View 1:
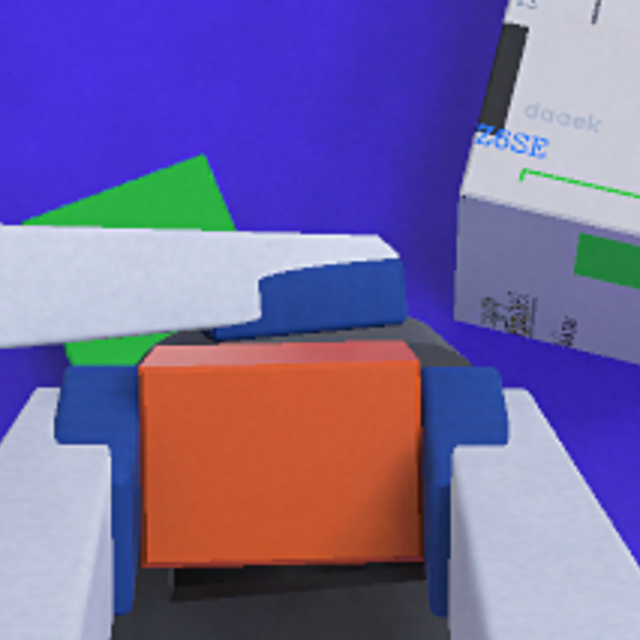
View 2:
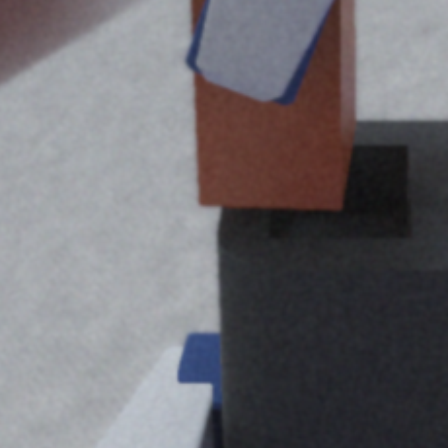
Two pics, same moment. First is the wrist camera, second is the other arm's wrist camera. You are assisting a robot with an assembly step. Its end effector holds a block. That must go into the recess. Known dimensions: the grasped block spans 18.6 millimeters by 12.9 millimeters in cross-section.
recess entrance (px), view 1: (292, 496)
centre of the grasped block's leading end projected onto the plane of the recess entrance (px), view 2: (282, 190)
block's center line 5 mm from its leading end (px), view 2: (280, 117)

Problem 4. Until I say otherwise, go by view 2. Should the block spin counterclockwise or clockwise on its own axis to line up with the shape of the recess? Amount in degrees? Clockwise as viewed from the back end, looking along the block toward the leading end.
3.5° counterclockwise

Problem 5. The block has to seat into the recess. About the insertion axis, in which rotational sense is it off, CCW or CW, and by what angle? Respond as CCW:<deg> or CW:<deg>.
CW:3.5
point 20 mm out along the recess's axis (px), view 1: (294, 532)
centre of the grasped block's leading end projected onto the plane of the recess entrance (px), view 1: (281, 427)
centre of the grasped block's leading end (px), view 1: (281, 430)
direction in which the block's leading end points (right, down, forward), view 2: [0.00, 0.95, 0.33]

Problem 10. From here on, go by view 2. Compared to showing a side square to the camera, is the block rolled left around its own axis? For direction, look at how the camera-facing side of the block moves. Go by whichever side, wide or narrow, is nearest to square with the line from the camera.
yes
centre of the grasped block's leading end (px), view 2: (281, 165)
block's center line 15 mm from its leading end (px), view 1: (281, 451)

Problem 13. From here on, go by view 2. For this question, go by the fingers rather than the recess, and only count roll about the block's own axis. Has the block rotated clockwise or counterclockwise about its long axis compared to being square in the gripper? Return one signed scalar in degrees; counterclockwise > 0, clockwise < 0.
1.6
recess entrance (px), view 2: (336, 188)
